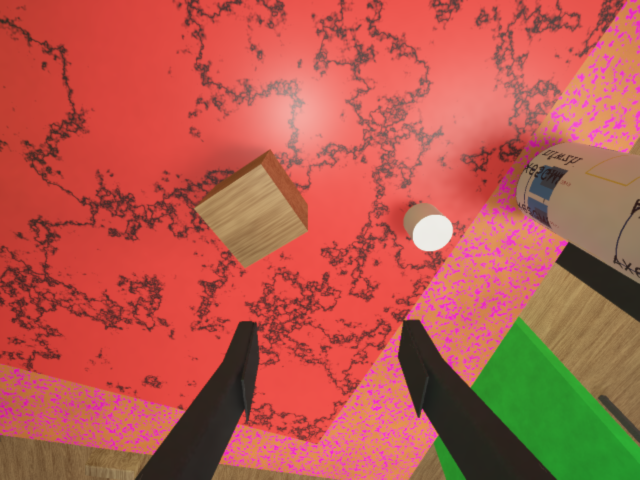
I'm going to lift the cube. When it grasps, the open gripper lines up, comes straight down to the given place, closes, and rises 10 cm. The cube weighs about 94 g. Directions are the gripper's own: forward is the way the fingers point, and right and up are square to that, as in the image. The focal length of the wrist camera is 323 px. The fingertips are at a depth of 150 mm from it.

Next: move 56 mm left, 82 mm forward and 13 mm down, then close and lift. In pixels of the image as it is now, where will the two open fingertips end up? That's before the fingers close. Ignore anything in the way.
[195, 272] and [289, 272]

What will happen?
The fingers miss it, and close on air.

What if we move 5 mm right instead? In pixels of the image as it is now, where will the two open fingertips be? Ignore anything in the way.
[268, 340] and [409, 338]

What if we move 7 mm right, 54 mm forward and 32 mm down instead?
[283, 318] and [383, 317]
